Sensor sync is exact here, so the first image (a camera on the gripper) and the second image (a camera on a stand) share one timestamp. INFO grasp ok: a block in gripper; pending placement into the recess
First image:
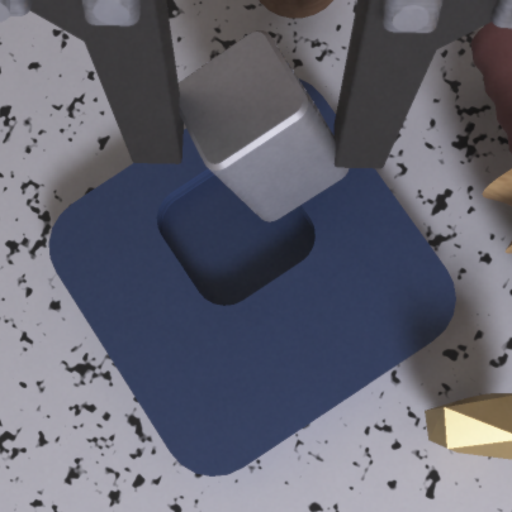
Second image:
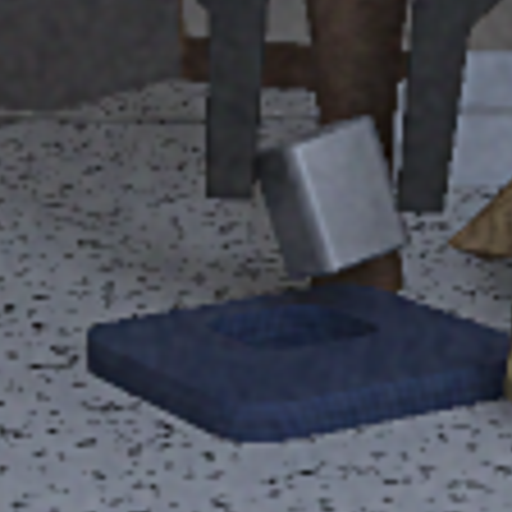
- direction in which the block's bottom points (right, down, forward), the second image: [0.33, 0.94, 0.11]

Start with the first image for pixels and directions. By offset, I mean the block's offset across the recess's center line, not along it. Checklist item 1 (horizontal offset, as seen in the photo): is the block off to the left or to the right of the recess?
Right

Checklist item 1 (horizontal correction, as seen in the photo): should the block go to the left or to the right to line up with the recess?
Left
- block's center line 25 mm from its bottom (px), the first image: (237,99)
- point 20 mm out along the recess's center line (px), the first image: (224,200)

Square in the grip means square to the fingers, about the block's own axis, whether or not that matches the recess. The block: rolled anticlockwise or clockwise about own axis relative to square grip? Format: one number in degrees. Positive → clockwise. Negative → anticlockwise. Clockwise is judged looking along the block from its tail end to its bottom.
-27
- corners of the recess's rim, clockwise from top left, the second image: (193,321), (312,301), (391,331), (267,353)
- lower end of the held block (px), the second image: (350,261)
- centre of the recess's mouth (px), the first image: (235,226)
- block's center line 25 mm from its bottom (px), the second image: (310,137)
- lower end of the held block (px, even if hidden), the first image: (288,161)
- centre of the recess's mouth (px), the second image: (290,326)
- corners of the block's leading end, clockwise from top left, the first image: (230,152), (308,100), (350,171), (268,223)

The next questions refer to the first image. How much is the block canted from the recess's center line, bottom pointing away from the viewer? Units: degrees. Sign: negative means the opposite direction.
-12

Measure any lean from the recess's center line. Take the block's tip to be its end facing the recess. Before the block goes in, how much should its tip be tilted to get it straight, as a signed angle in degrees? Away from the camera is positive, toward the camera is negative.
+12°
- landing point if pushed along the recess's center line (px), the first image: (290,176)

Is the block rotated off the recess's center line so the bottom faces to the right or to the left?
right

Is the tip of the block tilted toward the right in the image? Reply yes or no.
yes
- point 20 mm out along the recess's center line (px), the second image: (290,223)

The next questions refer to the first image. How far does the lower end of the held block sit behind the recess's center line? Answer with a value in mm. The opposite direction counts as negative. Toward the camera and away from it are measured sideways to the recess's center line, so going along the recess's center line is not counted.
7

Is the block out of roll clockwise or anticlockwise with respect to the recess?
clockwise

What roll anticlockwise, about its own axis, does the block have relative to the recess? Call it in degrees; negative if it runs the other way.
-6
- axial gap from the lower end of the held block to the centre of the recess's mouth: 10 mm
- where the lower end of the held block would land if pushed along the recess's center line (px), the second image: (350,311)

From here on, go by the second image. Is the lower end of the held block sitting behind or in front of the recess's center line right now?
behind

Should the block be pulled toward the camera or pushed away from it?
pulled

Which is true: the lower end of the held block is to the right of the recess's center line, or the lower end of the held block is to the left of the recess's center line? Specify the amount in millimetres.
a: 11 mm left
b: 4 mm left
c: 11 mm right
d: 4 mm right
c

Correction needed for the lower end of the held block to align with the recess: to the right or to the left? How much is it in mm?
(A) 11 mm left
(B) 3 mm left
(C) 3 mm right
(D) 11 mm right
A
